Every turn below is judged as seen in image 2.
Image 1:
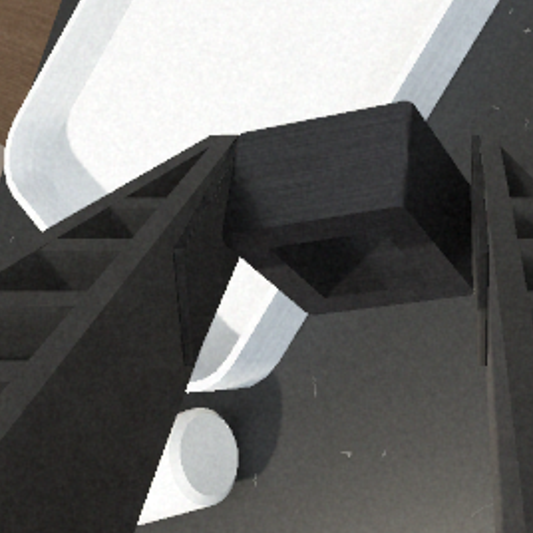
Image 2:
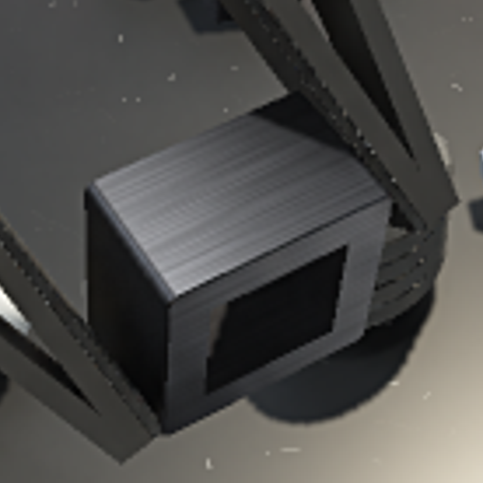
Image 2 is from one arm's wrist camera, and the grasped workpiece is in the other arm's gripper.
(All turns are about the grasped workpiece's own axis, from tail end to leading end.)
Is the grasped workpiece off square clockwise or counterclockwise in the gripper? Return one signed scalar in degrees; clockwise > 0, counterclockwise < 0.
20.8
